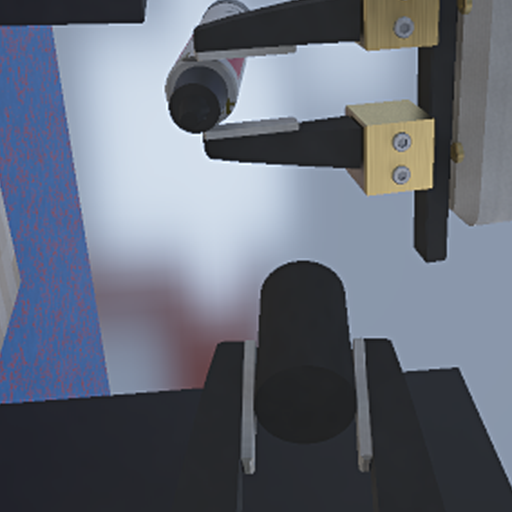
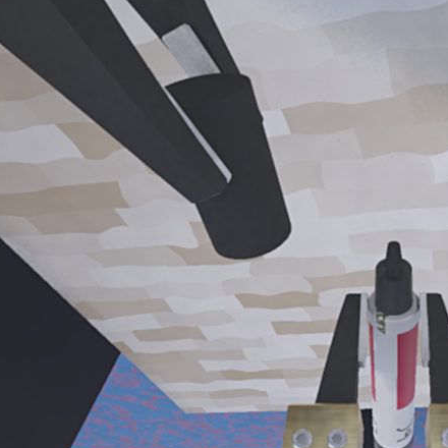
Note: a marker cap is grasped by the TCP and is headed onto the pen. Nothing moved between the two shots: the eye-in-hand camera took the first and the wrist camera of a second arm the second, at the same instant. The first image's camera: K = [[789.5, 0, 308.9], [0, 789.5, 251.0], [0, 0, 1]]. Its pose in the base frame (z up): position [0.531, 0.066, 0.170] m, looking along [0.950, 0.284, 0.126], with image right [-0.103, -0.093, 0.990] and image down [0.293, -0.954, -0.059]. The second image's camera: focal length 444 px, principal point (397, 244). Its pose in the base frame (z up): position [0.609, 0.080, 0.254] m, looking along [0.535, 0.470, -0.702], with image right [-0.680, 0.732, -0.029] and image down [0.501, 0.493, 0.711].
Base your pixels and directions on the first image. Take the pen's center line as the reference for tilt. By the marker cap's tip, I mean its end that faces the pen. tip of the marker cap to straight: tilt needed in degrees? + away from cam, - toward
+5°
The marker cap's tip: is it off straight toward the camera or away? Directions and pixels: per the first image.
Toward, by 5°.
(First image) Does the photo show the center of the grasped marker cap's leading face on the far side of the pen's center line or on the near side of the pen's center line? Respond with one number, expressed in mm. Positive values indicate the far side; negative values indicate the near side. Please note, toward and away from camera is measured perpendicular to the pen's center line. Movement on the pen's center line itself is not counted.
25.0
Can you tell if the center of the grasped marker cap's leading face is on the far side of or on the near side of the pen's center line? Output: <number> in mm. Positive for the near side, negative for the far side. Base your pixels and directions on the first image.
-25.0
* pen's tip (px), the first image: (189, 121)
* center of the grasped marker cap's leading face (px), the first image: (302, 295)
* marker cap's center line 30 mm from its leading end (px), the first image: (305, 401)
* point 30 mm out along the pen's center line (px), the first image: (167, 173)
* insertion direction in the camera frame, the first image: [-0.02, -0.44, 0.90]
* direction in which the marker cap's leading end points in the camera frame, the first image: [-0.02, -0.51, 0.86]
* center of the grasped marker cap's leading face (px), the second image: (253, 235)
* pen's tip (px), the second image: (393, 244)
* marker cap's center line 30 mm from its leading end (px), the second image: (203, 95)
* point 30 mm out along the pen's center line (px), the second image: (394, 144)
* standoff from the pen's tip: 19.3 mm
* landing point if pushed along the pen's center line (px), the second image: (269, 299)
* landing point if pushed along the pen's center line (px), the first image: (301, 252)
